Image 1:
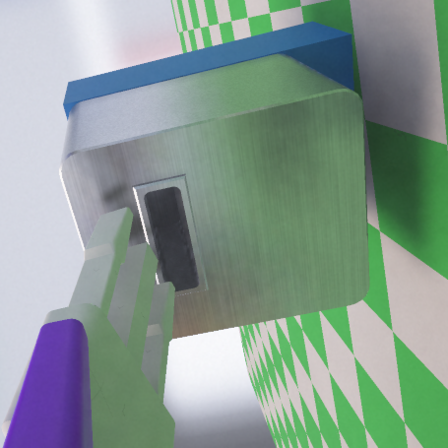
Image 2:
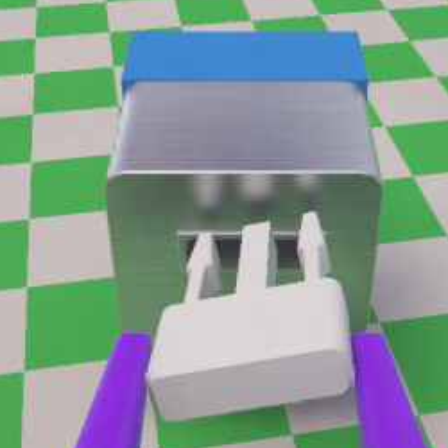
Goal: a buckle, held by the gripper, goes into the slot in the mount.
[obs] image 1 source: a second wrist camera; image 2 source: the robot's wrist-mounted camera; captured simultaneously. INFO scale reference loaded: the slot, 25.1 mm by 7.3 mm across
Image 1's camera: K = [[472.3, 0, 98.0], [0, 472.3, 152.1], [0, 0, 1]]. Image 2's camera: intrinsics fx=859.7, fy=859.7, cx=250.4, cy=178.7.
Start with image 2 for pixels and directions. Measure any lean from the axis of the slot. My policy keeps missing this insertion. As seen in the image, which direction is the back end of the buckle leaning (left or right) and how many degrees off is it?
Left, 3 degrees

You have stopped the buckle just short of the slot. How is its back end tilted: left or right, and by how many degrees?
Left, 3°

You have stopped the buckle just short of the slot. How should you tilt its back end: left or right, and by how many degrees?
Right, 3°

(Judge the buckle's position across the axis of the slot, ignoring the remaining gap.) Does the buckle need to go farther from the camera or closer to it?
Farther from the camera, by 7.1 mm.

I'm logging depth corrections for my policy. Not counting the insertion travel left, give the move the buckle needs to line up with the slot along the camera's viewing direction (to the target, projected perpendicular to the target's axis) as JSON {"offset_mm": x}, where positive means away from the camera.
{"offset_mm": 7.1}

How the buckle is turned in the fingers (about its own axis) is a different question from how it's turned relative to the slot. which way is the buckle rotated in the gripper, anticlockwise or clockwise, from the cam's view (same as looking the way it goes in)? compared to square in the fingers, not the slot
anticlockwise

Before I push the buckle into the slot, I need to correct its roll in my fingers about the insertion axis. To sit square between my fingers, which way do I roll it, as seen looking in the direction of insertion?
Clockwise

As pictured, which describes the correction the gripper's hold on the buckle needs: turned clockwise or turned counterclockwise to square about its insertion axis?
It needs to be turned clockwise.

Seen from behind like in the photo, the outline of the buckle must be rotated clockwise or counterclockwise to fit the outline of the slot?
clockwise

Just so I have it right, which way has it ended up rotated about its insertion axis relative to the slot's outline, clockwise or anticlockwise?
Anticlockwise

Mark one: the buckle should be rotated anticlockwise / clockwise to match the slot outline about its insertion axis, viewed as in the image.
clockwise

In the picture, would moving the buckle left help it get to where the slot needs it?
Yes

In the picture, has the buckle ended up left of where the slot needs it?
No

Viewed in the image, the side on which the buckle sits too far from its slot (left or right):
Right

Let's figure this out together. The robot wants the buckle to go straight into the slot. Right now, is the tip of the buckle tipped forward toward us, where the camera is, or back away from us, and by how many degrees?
Back away from us, 13 degrees.
